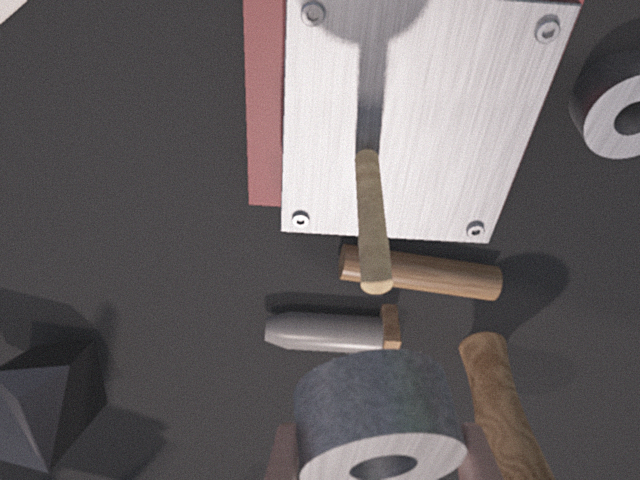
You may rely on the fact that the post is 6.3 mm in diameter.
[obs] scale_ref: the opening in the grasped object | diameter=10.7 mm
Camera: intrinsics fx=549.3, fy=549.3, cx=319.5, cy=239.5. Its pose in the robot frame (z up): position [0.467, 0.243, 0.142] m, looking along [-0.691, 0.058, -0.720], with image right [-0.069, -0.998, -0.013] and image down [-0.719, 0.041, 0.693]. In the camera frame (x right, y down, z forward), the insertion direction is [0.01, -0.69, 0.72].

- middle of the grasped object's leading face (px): (368, 387)
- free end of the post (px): (376, 283)
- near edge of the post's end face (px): (376, 272)
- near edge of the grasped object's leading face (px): (365, 349)
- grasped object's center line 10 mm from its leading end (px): (379, 445)
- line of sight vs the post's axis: 49 deg
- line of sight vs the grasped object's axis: 64 deg
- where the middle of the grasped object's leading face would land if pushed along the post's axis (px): (363, 289)
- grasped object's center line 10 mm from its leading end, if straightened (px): (371, 444)
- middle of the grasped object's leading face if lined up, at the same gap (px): (384, 381)

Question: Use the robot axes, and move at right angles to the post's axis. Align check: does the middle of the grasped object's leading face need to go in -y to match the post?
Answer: yes

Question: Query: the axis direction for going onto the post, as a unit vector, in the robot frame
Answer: [0.00, 0.00, -1.00]

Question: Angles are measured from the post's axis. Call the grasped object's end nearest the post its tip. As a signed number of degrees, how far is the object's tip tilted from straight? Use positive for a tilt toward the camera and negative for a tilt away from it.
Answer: +5°

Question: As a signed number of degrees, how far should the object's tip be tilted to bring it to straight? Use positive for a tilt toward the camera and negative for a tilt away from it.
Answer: -5°

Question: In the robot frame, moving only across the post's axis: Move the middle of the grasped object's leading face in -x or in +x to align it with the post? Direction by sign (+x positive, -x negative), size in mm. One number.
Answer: 1.6

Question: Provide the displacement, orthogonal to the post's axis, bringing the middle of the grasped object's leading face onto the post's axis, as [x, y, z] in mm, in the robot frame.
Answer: [1.6, -2.7, 0.0]

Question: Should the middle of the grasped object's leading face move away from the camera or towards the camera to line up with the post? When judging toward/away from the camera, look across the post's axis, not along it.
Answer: towards

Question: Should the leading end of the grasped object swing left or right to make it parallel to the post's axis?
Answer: right
